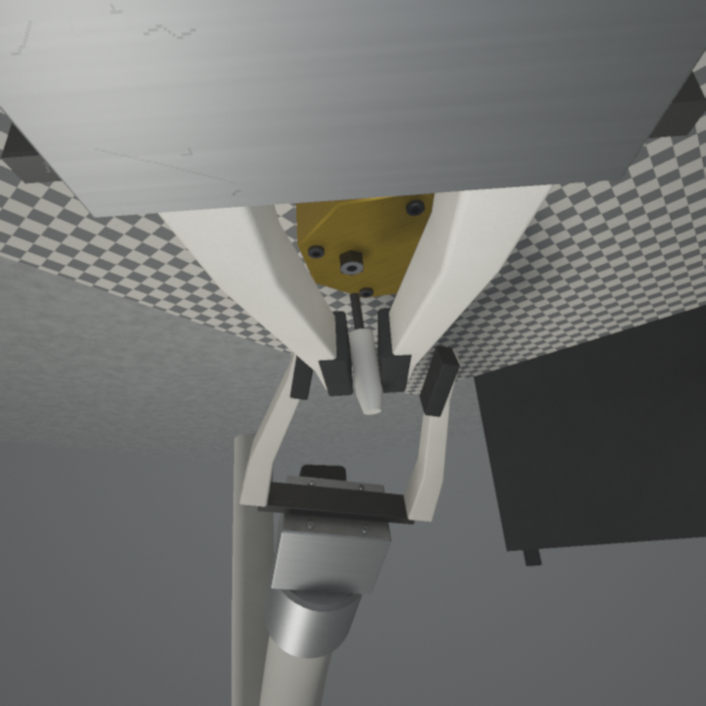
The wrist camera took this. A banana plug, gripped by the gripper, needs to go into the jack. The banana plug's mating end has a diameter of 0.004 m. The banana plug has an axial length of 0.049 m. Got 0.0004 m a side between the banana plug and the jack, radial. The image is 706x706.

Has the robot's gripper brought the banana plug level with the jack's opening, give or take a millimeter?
No
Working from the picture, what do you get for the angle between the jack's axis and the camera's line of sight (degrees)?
57°
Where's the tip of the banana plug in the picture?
[354, 294]
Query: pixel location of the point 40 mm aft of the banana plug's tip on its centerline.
[368, 388]
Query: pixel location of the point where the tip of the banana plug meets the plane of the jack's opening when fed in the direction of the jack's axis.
[351, 264]
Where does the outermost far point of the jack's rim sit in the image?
[352, 271]
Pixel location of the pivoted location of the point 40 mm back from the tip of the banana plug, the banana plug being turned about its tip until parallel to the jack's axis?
[363, 388]
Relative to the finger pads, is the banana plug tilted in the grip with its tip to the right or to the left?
Left
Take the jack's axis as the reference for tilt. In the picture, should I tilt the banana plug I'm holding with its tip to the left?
No
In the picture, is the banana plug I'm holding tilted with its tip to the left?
Yes
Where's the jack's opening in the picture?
[351, 268]
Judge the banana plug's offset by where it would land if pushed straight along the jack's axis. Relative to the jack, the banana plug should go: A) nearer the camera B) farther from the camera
B
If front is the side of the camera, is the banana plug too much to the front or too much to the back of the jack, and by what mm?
Too much to the front, 2.9 mm.
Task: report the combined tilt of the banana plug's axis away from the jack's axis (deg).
3°
